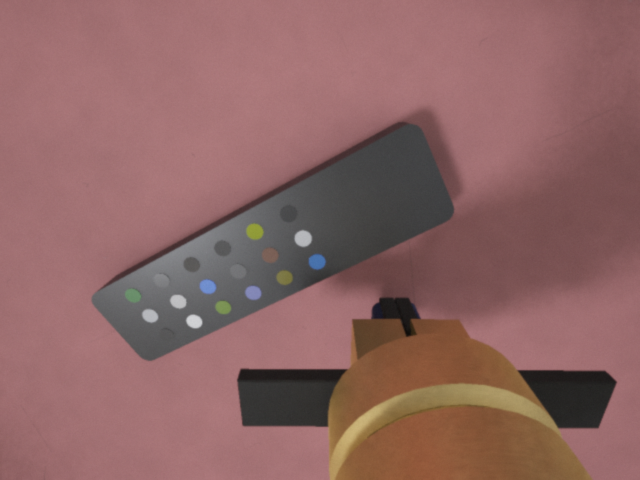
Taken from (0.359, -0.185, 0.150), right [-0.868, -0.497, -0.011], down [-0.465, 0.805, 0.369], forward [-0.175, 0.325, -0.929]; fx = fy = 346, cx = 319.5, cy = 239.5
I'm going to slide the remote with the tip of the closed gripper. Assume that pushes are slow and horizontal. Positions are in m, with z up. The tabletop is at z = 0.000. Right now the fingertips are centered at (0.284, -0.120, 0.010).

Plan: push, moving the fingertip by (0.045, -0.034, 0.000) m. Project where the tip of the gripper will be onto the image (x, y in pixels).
(348, 208)

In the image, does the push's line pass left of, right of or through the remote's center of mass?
Right of it

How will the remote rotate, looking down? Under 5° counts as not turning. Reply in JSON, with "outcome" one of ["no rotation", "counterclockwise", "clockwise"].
{"outcome": "counterclockwise"}
